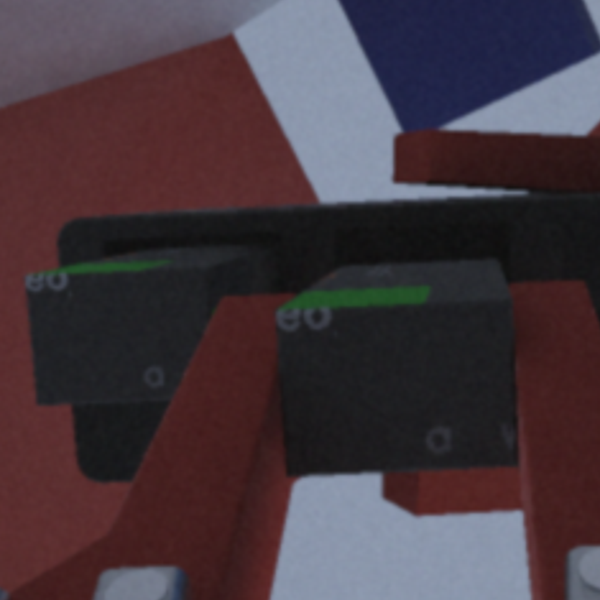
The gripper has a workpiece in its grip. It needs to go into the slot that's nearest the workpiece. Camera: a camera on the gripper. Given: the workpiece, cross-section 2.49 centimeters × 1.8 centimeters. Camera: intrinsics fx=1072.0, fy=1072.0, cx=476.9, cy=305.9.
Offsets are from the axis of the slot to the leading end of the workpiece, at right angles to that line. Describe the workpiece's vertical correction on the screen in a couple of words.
Move it up
